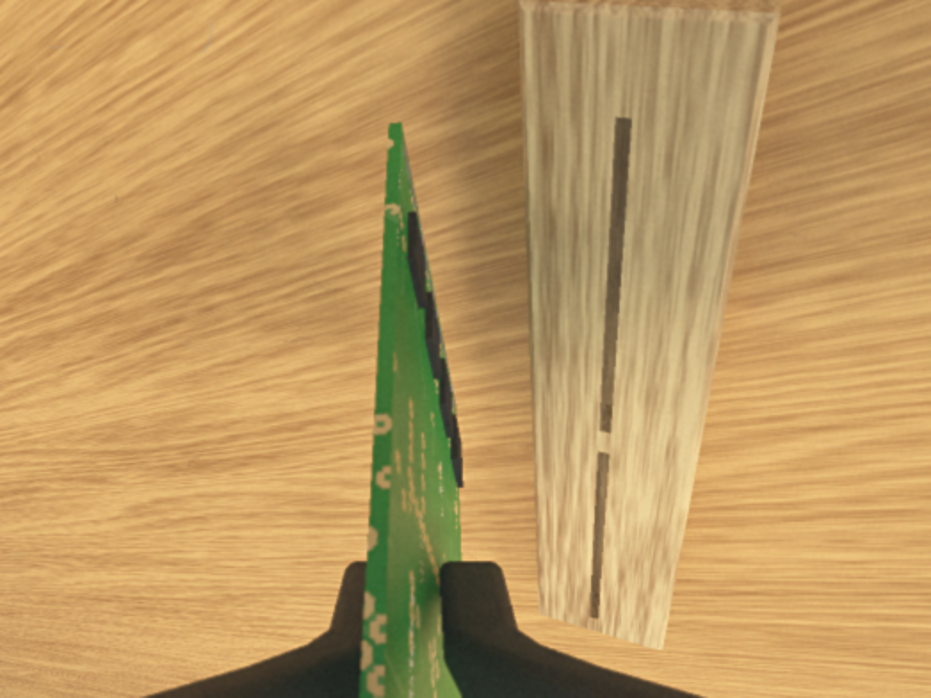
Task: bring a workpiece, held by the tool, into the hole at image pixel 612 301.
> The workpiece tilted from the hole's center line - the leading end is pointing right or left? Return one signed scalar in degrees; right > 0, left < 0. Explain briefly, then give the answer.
Leading end at [428, 288]
50 mm back along its center line: [430, 636]
If it were straight, that would be at [265, 599]
The difference has a component of 166.3 px right
At about 9.48 px/mm, that's 166.3 / 9.48 = 17.5 mm
Its back end leans asin(17.5 / 50) = 20° that way, so its leading end points left
Answer: -20
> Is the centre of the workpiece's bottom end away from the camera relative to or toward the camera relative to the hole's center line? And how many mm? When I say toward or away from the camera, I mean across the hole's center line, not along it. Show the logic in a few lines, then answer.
Leading end at [428, 288], hole at [612, 301]
Gap along the axis ≈ 5.7 mm
Pushed straight in, it lands at [441, 264]
Its miss has a component of 29.7 px away from the camera
Scale that way ≈ 4.79 px/mm
Offset = 29.7 / 4.79 = 6.2 mm
Answer: away, 6.2 mm
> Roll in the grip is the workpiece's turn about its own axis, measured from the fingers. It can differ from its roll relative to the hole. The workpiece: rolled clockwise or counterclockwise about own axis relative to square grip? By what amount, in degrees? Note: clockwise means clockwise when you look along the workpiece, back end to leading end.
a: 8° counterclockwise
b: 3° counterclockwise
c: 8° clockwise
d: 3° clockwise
a
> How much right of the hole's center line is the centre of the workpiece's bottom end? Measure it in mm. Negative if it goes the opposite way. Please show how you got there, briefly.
Leading end at [428, 288], hole at [612, 301]
Gap along the axis ≈ 5.7 mm
Pushed straight in, it lands at [441, 264]
Its miss has a component of 172.3 px left
Scale that way ≈ 6.82 px/mm
Offset = 172.3 / 6.82 = 25.3 mm
Answer: -25.3
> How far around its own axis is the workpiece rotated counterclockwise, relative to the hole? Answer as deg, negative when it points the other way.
+1
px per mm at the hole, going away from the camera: 5.1
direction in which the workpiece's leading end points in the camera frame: [0.00, -0.71, 0.70]
